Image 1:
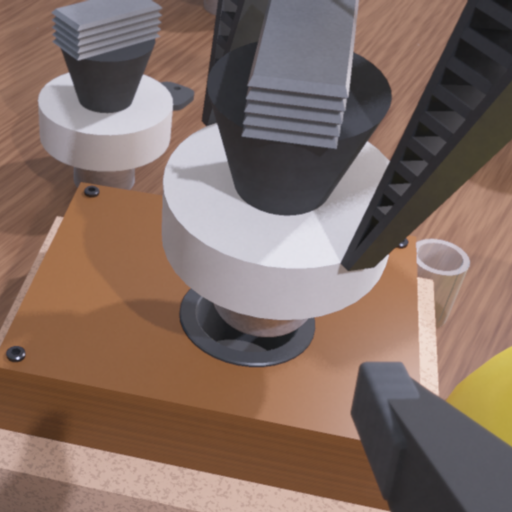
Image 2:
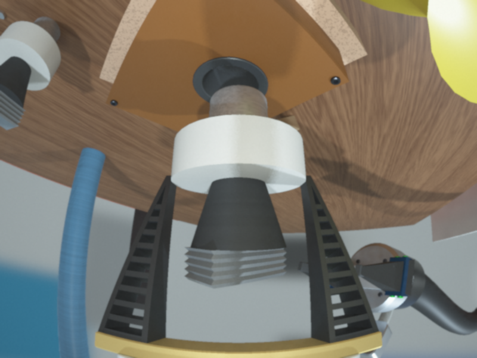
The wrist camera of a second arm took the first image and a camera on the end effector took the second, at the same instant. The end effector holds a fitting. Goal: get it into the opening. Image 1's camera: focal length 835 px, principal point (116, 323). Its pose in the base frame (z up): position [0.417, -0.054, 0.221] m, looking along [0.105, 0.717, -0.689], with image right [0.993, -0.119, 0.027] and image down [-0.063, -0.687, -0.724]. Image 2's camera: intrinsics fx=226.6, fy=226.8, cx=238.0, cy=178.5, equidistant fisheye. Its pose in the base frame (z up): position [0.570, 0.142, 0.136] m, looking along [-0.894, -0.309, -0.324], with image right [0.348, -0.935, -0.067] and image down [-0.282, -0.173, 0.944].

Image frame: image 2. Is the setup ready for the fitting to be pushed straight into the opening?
No. Swing the fitting's rear end 4° left and 4° towards the camera, pivoting on its tip. Move the fitting 5 mm left. Then guide it straight in.
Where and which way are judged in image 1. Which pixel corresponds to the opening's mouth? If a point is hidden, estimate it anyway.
(247, 315)
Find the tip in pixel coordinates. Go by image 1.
(262, 300)
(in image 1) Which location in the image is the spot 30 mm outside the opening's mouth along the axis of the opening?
(262, 233)
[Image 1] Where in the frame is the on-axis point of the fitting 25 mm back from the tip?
(273, 235)
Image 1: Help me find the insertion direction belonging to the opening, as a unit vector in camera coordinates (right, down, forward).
[-0.03, 0.72, 0.69]
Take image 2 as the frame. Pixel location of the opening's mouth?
(230, 86)
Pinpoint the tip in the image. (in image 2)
(238, 101)
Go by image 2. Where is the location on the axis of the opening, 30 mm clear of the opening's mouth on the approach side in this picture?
(224, 134)
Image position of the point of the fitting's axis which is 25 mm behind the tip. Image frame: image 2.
(238, 147)
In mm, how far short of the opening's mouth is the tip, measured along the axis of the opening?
10 mm
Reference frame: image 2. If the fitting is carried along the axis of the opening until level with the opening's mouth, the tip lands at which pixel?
(239, 86)
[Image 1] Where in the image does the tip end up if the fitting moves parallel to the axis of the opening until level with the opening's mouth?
(257, 325)
